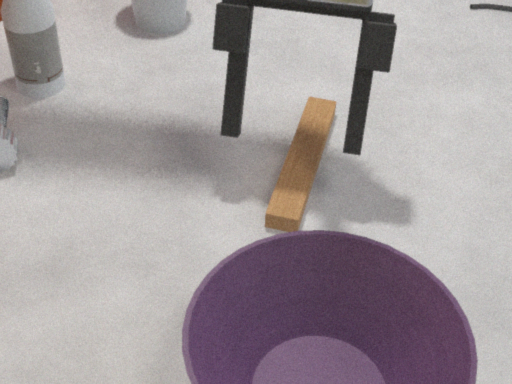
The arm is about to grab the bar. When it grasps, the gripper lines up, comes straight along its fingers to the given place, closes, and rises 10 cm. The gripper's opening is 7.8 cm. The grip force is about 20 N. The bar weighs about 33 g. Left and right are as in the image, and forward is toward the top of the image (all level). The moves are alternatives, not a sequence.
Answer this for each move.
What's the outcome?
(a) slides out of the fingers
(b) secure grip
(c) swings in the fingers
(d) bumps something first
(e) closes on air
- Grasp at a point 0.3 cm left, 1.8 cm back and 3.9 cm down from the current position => b
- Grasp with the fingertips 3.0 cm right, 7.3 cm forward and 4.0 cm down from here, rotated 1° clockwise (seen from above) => b
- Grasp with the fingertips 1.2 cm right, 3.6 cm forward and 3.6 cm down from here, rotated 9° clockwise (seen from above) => b
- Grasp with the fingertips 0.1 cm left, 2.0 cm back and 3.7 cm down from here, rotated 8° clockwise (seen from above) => b
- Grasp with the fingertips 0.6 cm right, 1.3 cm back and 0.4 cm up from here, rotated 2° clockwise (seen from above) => e
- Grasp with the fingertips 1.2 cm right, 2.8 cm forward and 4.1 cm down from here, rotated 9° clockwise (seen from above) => b
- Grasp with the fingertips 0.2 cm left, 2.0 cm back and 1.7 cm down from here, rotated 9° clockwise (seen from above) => e
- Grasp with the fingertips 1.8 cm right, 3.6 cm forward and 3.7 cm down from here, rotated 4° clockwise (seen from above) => b
